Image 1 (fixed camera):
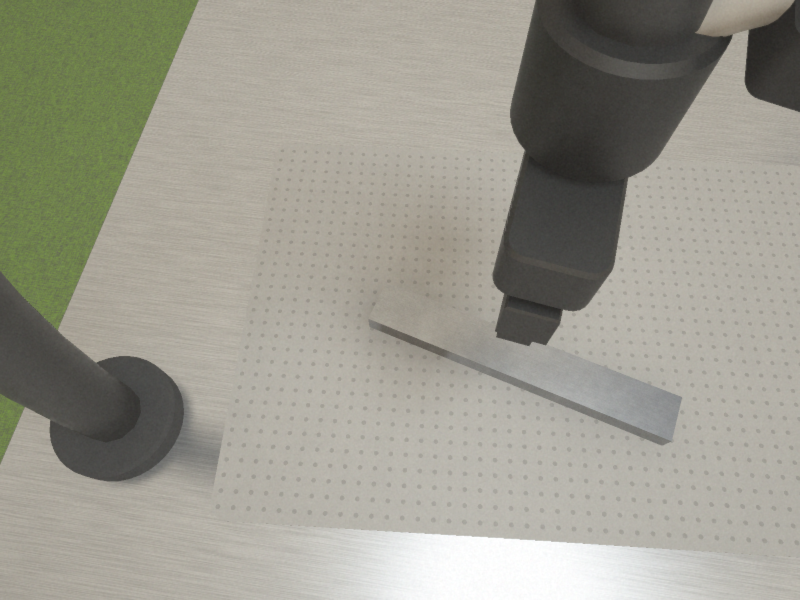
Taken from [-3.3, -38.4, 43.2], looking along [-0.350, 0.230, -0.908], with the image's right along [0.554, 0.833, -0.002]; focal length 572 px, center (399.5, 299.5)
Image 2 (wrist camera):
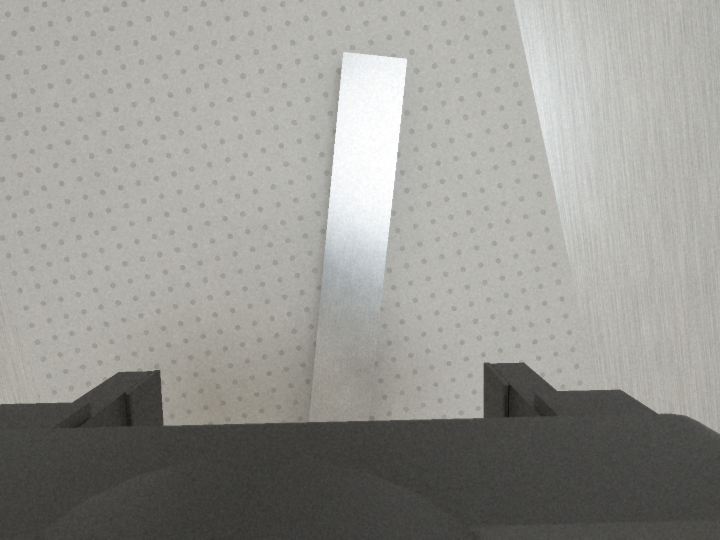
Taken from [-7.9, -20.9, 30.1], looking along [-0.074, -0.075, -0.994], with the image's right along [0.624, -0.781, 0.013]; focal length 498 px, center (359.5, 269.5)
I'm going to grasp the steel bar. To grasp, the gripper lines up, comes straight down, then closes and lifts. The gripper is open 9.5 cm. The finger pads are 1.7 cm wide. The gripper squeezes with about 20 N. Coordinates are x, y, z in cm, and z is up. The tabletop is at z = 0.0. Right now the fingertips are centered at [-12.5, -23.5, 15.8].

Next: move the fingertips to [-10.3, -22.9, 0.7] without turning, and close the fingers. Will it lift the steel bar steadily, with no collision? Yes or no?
Yes

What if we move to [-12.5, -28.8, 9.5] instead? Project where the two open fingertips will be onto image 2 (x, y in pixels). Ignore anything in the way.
[319, 420] and [540, 415]

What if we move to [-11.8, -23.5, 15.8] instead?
[176, 380] and [497, 373]

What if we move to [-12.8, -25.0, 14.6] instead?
[210, 421] and [504, 414]

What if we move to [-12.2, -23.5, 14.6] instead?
[181, 378] and [477, 371]

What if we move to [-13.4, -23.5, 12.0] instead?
[186, 380] and [441, 374]

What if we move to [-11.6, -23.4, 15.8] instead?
[179, 374] and [502, 366]

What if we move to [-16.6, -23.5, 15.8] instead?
[80, 501] and [395, 493]

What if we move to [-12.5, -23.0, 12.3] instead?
[188, 355] and [448, 349]
